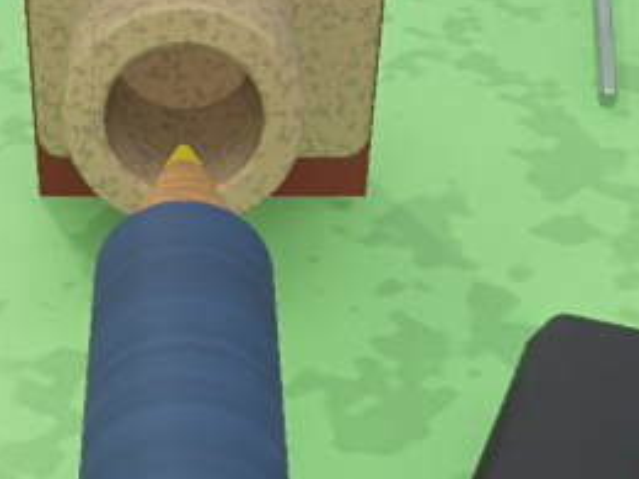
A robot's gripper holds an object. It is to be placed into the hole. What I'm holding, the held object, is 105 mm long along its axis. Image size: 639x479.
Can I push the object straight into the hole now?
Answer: Yes. It's lined up and straight, so guide it straight in.
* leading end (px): (183, 152)
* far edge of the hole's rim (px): (184, 195)
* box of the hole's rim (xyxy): [103, 47, 264, 194]
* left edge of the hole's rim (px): (103, 123)
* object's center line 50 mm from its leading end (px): (183, 430)
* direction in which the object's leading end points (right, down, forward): [0.00, -0.70, 0.72]
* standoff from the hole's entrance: 6.3 mm
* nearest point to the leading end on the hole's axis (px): (184, 151)
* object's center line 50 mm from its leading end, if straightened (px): (183, 430)
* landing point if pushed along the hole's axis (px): (183, 125)
